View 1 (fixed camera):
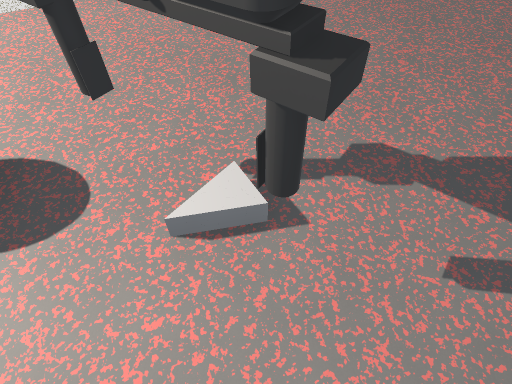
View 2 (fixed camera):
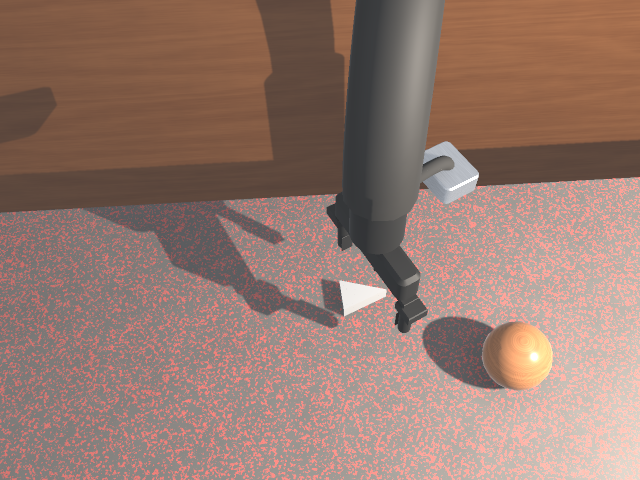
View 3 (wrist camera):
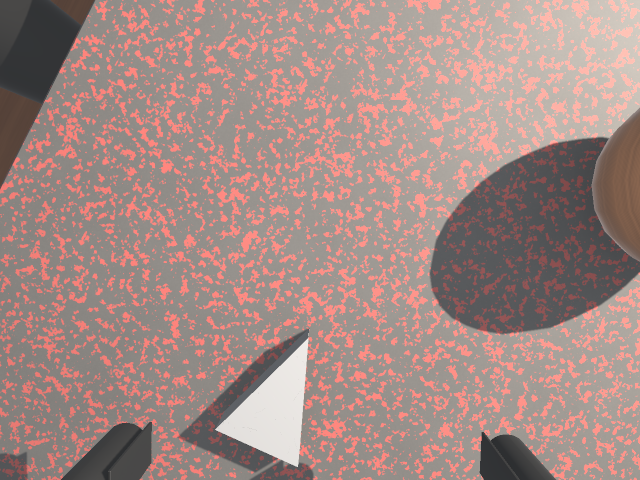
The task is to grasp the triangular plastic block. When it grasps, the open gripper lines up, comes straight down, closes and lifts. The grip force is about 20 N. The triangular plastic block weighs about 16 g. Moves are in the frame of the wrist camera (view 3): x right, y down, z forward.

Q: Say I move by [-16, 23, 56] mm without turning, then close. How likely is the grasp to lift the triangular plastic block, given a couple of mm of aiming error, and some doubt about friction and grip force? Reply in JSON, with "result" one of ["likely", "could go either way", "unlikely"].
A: {"result": "could go either way"}

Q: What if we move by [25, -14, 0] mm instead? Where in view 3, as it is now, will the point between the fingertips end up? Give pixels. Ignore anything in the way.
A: [391, 406]

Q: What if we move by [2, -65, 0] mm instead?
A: [323, 250]
